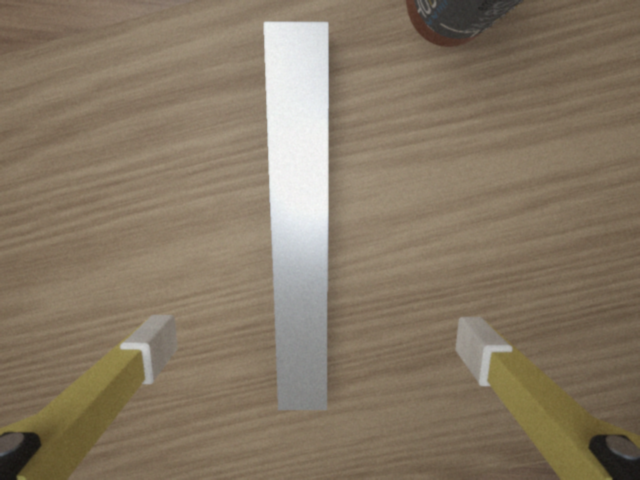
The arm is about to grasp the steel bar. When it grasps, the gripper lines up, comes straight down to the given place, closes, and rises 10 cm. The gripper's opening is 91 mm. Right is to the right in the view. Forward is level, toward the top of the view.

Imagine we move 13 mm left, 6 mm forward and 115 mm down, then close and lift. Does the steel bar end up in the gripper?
Yes

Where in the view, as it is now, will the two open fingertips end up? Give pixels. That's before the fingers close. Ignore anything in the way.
[227, 236] and [368, 237]

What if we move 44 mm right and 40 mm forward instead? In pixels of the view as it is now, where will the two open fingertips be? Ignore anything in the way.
[310, 208] and [614, 211]

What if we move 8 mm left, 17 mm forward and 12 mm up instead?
[124, 297] and [450, 299]

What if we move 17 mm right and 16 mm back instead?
[232, 374] and [503, 376]
